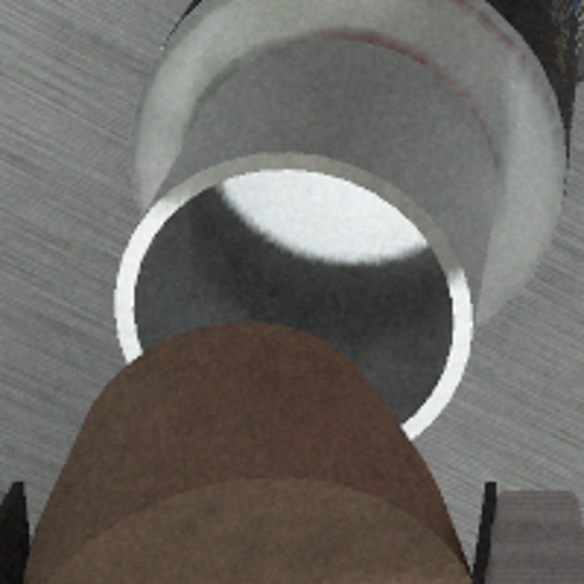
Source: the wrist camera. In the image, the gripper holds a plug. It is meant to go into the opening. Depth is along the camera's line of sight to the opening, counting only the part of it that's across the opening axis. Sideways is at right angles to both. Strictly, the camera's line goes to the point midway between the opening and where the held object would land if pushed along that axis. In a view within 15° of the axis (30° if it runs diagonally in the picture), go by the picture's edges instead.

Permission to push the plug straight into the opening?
Not yet. Tilt the plug's tail end 12.8 deg to the left and 6.2 deg away from the viewer, pivoting on its leading end. Shift the plug 5.0 mm away from the viewer. Then guide it straight in.
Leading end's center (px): [235, 465]
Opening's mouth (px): [293, 317]
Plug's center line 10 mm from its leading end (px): [240, 538]
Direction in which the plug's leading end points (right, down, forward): [-0.22, -0.25, 0.94]
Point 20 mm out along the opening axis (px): [251, 434]
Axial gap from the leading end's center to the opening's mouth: 32.2 mm
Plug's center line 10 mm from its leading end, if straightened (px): [206, 542]
